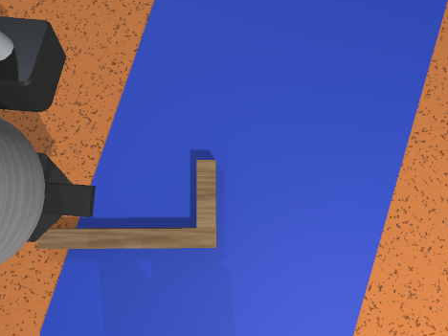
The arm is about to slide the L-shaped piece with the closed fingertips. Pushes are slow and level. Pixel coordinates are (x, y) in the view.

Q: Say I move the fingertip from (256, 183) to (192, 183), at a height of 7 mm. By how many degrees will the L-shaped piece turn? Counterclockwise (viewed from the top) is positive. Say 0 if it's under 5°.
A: 10
